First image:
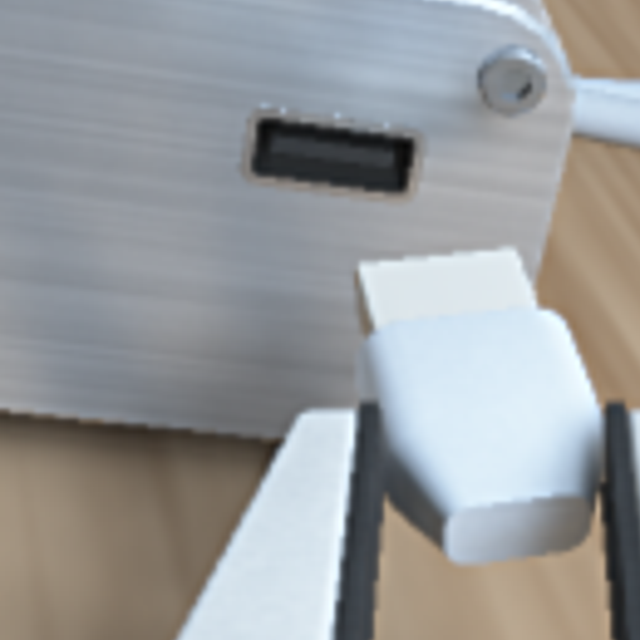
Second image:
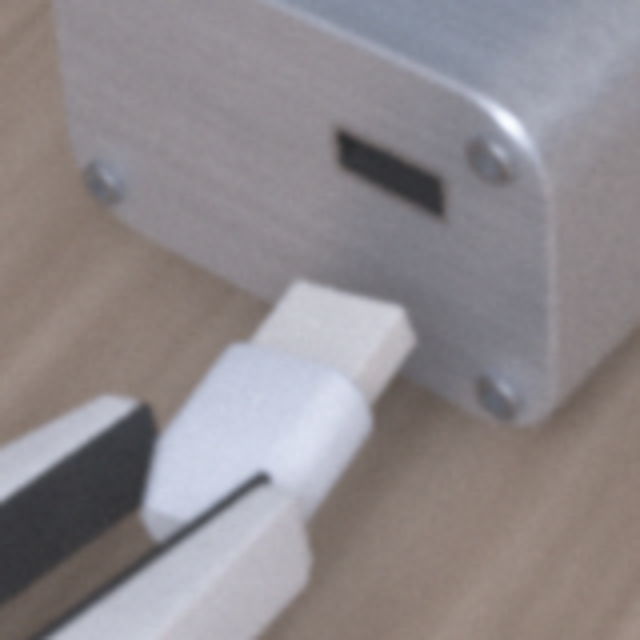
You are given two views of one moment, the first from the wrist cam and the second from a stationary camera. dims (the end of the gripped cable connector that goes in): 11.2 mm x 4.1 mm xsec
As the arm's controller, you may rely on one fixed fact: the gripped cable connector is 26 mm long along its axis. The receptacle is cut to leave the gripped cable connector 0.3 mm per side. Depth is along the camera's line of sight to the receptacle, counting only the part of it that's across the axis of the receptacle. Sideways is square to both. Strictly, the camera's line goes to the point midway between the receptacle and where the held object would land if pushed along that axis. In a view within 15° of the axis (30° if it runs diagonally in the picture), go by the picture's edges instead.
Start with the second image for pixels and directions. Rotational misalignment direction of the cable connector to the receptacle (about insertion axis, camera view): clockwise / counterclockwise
counterclockwise
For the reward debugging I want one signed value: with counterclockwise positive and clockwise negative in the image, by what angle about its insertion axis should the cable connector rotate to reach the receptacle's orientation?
-12°
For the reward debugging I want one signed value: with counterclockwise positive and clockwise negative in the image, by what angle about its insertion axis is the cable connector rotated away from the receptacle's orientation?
12°
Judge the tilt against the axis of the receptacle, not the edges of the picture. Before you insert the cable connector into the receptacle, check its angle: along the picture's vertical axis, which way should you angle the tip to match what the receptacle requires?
Down
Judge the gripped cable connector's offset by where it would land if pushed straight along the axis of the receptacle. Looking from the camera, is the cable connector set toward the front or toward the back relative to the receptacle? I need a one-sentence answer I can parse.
It is set toward the front.
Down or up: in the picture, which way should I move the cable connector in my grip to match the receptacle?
up
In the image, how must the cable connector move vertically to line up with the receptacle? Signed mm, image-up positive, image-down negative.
+7 mm
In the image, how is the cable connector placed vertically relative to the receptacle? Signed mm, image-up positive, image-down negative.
-7 mm
